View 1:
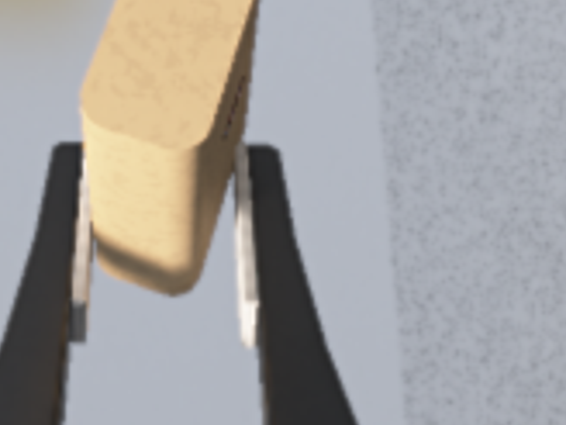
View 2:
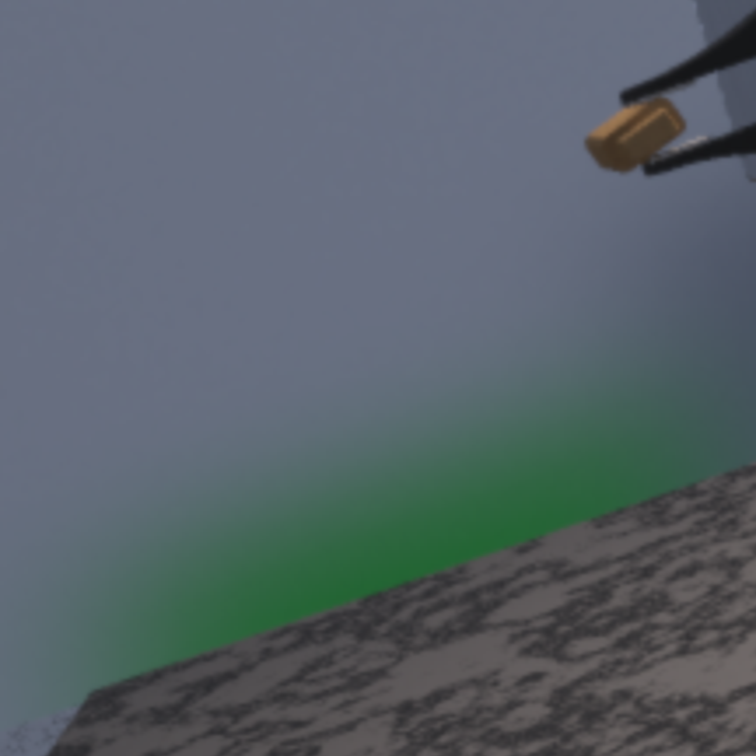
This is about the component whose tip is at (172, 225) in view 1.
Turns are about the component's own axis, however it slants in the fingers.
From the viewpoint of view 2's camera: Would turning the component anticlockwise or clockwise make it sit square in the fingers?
Clockwise

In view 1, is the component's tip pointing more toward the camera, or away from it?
Away
